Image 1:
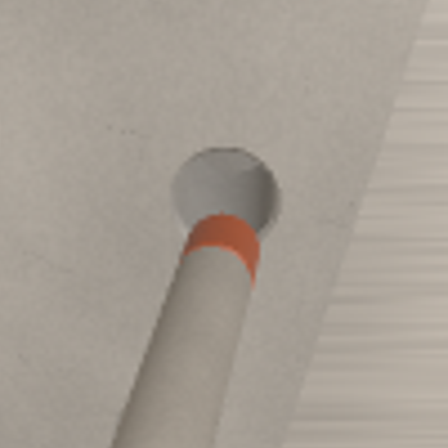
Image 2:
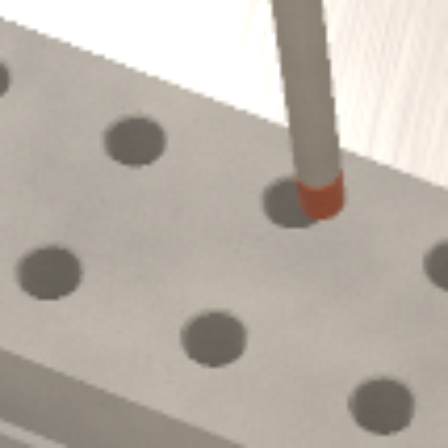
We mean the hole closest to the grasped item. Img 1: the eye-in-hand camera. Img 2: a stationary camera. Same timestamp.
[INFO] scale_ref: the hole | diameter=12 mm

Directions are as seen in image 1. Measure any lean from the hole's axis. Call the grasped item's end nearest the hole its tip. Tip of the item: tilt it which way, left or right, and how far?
4.0° to the left
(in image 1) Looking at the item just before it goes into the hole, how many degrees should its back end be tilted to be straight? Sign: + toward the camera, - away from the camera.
-5.3°
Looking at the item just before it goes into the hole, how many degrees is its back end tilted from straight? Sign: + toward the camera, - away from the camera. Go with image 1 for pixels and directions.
+5.3°
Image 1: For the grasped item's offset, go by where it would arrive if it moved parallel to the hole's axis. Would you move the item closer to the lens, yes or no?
Yes
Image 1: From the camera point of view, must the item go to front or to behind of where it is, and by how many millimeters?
To front, 5.4 mm
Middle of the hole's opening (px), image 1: (224, 201)
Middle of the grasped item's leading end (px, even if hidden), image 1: (223, 247)
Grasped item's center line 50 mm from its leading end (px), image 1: (167, 430)
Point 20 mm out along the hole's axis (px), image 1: (215, 278)
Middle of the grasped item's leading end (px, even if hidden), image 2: (322, 203)
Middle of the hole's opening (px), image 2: (295, 201)
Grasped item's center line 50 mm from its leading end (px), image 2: (303, 50)
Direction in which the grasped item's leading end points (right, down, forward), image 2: [-0.04, 0.63, 0.78]
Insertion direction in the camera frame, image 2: [-0.14, 0.66, 0.74]
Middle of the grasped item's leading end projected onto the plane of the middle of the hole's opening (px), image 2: (322, 206)
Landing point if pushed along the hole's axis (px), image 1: (224, 243)
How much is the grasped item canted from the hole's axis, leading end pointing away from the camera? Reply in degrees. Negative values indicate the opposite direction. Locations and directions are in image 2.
2.5
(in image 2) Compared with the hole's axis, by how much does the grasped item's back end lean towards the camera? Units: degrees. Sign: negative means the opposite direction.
2.5
